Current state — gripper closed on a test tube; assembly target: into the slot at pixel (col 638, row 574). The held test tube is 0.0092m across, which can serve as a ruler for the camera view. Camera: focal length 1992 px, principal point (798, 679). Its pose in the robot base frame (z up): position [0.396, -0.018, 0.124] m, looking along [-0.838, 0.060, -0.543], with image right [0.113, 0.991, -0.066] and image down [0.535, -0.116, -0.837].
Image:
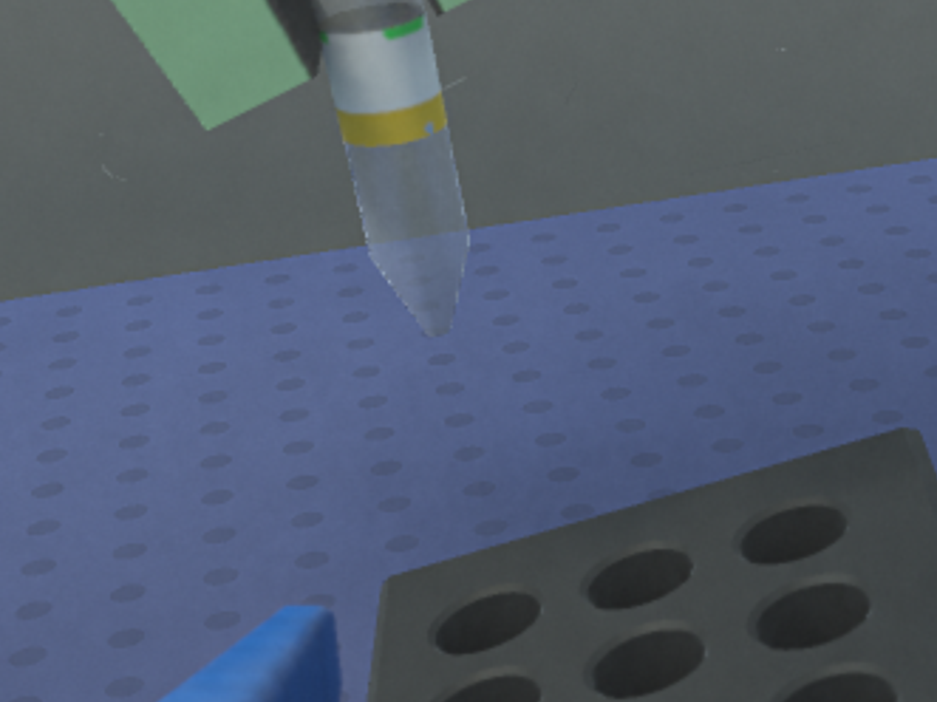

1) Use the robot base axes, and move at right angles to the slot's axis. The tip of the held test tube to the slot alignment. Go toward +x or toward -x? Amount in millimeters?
0.2 mm -x
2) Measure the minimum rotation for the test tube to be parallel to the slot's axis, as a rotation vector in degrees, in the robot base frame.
[9, 0, 0]
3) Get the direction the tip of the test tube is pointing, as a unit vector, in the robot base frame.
[0.00, 0.04, -1.00]
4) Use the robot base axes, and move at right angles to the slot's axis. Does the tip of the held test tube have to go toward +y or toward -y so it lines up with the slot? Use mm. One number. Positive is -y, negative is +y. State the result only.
-9.8
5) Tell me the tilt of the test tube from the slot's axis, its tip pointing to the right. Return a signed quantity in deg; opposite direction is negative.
-9
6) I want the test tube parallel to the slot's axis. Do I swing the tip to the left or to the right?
right
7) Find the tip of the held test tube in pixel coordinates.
(438, 331)
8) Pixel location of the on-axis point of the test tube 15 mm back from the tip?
(405, 176)
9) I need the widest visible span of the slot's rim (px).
111
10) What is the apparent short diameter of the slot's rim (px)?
53
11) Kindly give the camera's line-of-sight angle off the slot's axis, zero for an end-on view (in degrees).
61
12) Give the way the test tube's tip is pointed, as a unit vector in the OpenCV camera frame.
[0.10, 0.83, 0.54]
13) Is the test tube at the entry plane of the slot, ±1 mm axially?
no
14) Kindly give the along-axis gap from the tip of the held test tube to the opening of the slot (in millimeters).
31.0
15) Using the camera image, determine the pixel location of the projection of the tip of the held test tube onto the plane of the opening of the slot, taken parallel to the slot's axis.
(544, 601)
